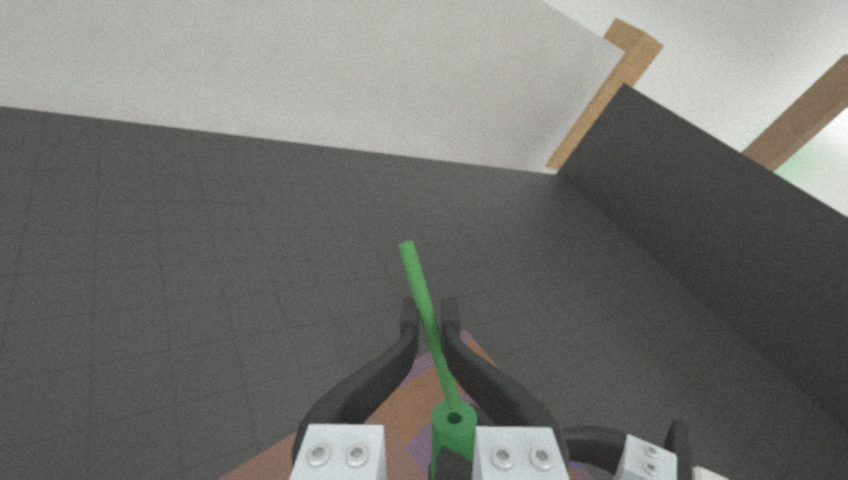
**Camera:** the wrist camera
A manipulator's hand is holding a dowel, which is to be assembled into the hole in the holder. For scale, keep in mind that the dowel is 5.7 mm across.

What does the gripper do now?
Tilt the dowel's back end 16.4 degrees right and 6.8 degrees towards the camera, pivoting on its tip. Move the dowel 2 mm away from the camera. Then slide it straight in.

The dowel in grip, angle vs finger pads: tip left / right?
Right

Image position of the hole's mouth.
[454, 416]

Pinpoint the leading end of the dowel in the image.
[454, 406]

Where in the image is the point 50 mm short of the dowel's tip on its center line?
[420, 294]

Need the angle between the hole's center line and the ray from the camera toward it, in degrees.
41.9 degrees

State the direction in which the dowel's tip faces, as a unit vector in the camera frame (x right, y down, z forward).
[0.27, 0.93, 0.23]

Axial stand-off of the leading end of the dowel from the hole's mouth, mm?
8 mm

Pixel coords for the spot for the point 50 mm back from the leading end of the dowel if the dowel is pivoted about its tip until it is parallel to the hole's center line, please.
[459, 299]

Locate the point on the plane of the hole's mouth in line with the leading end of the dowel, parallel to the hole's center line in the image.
[454, 420]
